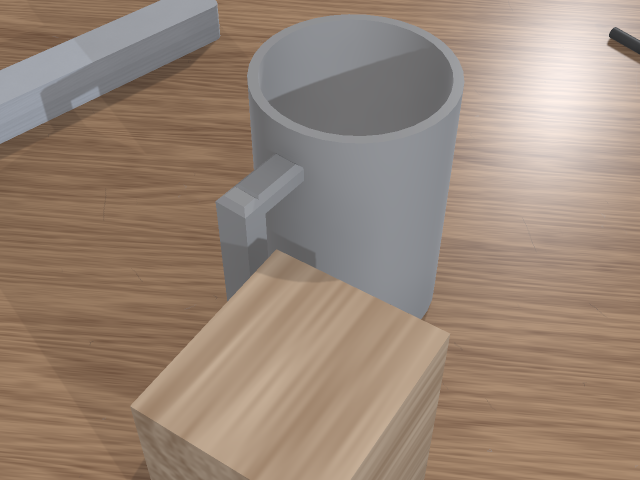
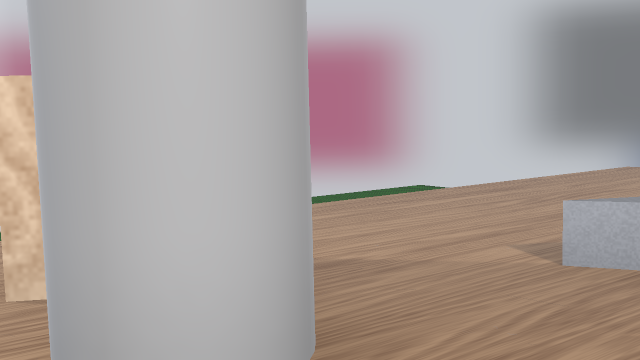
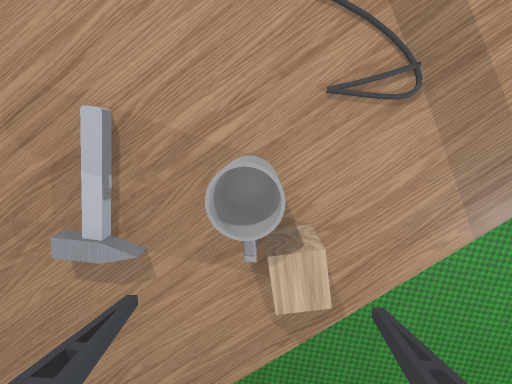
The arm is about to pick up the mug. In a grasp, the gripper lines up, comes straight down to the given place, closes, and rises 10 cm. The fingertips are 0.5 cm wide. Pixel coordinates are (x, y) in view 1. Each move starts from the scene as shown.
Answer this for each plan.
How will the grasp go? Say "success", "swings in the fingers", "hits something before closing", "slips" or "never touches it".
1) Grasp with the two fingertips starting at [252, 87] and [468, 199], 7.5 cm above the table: success
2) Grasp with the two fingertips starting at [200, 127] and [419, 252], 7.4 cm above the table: success
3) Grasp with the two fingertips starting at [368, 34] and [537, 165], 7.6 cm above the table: never touches it
